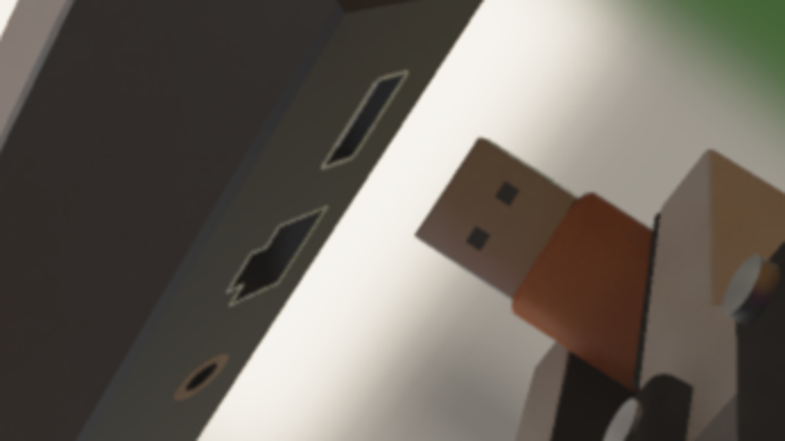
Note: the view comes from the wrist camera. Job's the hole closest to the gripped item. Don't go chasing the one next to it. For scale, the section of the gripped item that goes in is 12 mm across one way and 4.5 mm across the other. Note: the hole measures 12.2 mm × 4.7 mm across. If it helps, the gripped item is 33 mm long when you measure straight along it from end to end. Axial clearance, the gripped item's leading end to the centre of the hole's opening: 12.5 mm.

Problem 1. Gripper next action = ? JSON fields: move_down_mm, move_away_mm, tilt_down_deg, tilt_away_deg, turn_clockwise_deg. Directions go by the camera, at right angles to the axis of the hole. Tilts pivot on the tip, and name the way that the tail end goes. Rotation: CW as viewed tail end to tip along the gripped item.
{"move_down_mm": 1.1, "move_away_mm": 2.7, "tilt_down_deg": 10, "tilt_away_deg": -2, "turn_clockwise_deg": -25}

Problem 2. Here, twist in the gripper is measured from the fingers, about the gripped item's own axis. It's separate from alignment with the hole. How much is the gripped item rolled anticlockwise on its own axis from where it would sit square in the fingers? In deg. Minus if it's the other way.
-25

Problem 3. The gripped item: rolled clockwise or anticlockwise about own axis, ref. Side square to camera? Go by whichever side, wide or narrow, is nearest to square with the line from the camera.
Anticlockwise
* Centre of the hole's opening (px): x=364, y=119
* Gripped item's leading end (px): x=451, y=186
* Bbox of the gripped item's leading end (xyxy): [411, 134, 489, 236]
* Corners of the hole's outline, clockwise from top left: x=377, y=80, x=405, y=72, x=352, y=156, x=323, y=166
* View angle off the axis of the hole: 69°
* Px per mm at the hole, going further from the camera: 3.4
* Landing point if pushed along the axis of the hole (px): x=365, y=105
